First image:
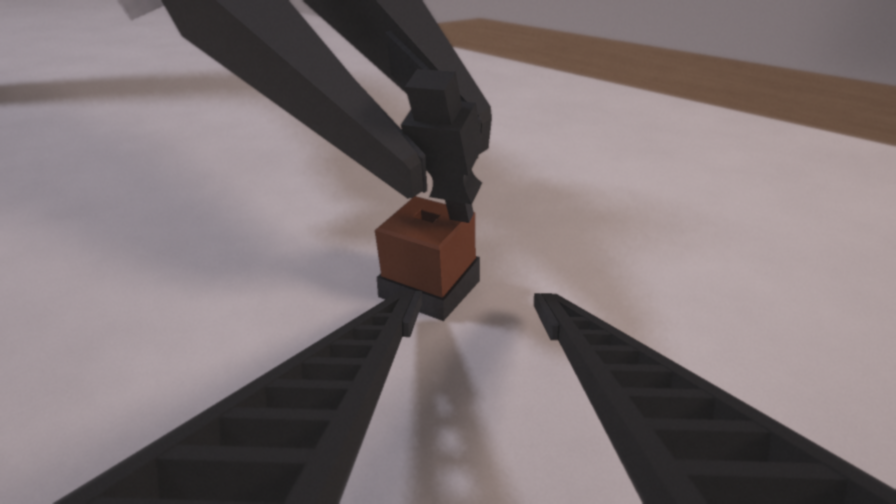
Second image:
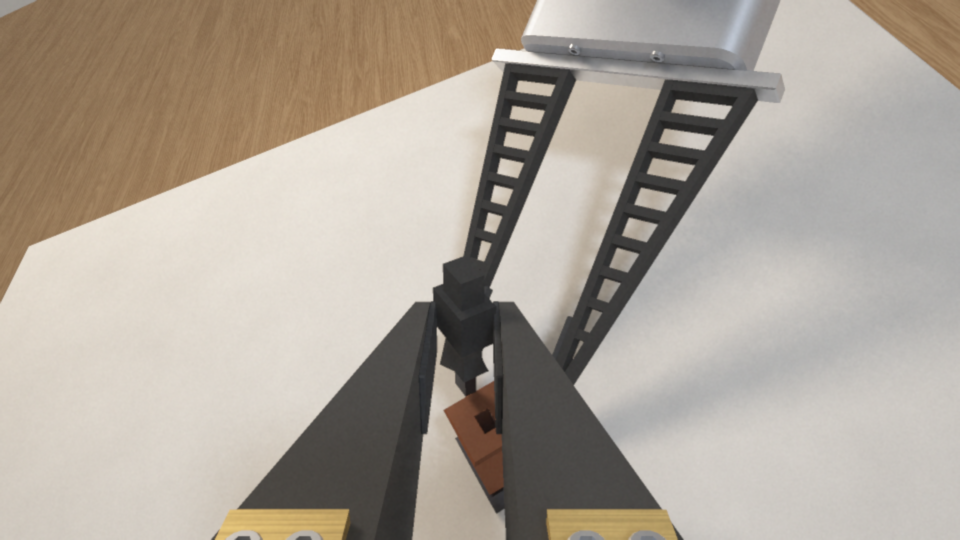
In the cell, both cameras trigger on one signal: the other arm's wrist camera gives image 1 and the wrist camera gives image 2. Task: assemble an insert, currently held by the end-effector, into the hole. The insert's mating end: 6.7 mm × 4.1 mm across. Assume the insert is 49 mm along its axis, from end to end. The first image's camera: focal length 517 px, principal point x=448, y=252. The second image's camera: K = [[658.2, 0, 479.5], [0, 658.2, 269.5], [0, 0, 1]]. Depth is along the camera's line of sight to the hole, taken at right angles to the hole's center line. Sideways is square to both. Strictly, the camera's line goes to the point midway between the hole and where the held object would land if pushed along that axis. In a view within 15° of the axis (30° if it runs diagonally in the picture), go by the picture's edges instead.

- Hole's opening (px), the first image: x=426, y=215
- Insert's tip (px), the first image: x=461, y=217
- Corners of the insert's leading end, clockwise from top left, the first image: x=454, y=210, x=474, y=214, x=469, y=223, x=449, y=220
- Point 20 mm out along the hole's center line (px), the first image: x=422, y=160
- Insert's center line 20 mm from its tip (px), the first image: x=451, y=169
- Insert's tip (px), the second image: x=465, y=388
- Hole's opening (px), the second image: x=486, y=420
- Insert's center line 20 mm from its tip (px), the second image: x=464, y=344
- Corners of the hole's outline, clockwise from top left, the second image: x=474, y=416, x=488, y=408, x=498, y=425, x=484, y=434
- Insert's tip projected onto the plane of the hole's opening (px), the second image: x=468, y=393
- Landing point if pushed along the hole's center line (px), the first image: x=462, y=225
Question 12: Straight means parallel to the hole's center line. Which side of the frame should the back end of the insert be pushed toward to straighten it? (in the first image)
Right
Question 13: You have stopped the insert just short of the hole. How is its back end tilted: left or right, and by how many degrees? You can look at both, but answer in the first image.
Left, 9°
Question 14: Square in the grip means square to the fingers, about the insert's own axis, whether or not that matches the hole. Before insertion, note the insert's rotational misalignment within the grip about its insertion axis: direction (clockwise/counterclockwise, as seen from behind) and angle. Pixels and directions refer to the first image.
Counterclockwise, 31°
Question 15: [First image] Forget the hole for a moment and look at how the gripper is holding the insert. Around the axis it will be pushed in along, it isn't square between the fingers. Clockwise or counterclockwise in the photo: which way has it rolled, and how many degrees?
counterclockwise, 31 degrees
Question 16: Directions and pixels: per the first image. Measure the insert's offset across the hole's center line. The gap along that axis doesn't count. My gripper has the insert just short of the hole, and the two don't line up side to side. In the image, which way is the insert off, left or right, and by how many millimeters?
Right, 11.2 mm
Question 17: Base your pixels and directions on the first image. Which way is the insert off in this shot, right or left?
It's off to the right.
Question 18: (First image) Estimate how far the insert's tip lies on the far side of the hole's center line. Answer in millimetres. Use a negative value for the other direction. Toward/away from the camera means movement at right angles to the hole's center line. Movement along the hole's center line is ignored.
-6.3
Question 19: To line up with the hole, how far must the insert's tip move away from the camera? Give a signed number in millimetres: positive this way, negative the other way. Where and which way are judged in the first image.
6.3
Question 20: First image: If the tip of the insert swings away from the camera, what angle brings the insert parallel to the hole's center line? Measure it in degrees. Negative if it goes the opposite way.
-14
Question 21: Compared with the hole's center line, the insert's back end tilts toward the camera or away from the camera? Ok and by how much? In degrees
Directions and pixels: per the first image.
Toward, 14 degrees
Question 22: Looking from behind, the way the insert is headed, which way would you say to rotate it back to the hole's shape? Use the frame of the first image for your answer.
Clockwise.
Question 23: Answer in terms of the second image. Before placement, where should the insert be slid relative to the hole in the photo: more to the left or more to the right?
It should be slid more to the right.
